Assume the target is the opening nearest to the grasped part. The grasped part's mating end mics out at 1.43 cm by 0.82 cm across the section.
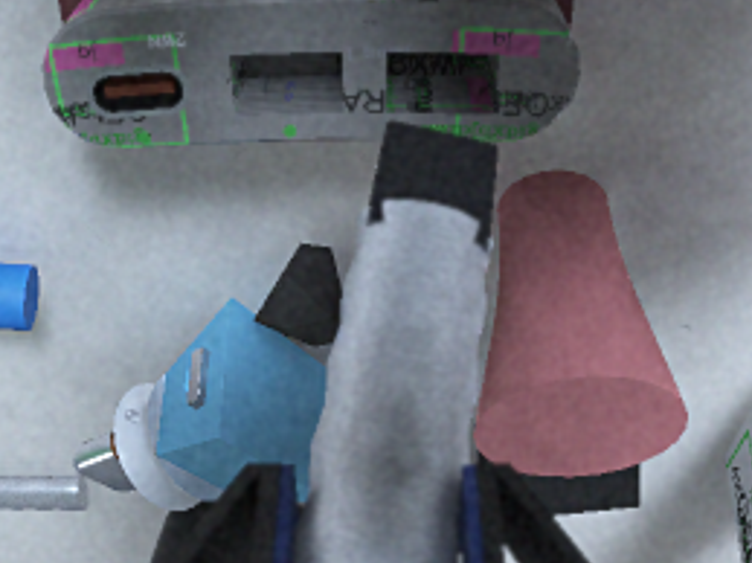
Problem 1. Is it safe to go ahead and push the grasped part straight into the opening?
Not yet. Tilt the grasped part's tail end 10.4° right and 15.2° towards the camera, pivoting on its tip. Roll it 10.2° counterclockwise, as seen from its tail end. Shift the grasped part 1.8 mm right. Then guide it straight in.

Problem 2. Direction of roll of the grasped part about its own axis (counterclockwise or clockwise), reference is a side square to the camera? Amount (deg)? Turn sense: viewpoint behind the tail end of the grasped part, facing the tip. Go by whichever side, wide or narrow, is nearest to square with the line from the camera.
6.2° clockwise

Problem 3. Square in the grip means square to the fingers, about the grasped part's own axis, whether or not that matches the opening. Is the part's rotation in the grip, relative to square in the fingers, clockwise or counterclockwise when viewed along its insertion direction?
Clockwise
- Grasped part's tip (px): (437, 151)
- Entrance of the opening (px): (441, 83)
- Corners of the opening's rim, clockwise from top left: (385, 51), (499, 54), (494, 115), (385, 113)
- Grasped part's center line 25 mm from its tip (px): (413, 307)
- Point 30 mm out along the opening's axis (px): (455, 189)
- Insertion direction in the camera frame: [0.00, -0.78, 0.63]
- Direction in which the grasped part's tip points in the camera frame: [0.14, -0.92, 0.38]
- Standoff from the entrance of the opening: 19.4 mm
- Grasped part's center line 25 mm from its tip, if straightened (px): (448, 265)
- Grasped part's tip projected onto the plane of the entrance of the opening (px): (430, 88)
